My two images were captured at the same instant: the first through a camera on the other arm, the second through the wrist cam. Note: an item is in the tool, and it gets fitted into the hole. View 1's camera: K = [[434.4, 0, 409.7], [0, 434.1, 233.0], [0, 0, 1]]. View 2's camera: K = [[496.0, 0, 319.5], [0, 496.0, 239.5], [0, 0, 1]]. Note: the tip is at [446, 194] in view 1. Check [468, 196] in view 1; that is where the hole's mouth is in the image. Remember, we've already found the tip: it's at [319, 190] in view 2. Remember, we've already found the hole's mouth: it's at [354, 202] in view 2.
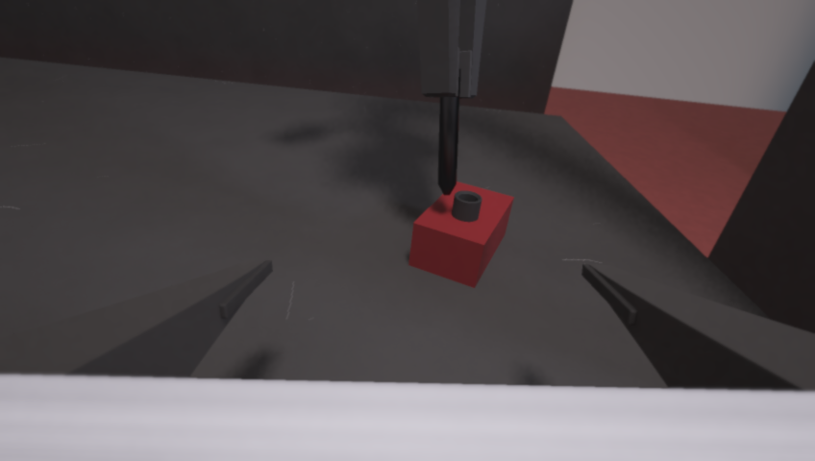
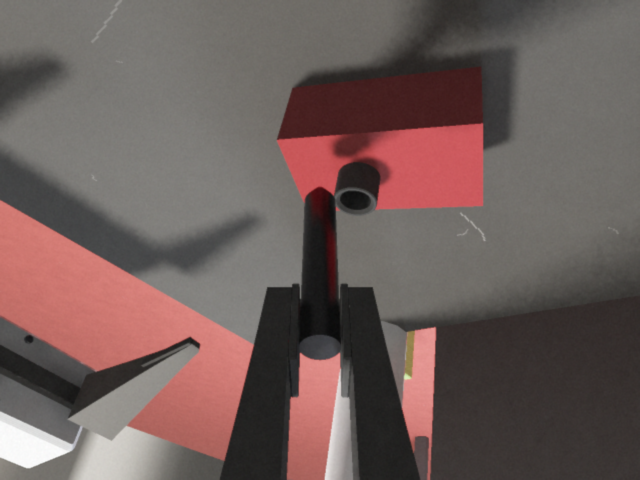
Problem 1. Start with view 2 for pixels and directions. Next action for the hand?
Swing the item's back end 8° left and 15° to the far side, pivoting on its tip. Move the item 13.5 mm right and 6.0 mm to the far side. Then push it straight in.
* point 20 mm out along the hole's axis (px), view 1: [474, 164]
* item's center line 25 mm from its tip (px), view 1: [448, 151]
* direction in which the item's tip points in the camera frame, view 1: [-0.01, 0.97, 0.25]
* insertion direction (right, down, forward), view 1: [-0.10, 0.86, 0.51]
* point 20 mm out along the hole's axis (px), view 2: [347, 246]
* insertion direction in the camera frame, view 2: [0.16, -0.82, 0.55]
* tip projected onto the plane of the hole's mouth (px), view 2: [320, 186]
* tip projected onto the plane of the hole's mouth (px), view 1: [446, 198]
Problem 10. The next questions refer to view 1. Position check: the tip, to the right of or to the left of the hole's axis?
left
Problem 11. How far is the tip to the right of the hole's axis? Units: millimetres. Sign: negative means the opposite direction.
-12.6
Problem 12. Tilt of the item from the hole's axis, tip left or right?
right
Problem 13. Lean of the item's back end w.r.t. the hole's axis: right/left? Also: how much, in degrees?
left, 7°
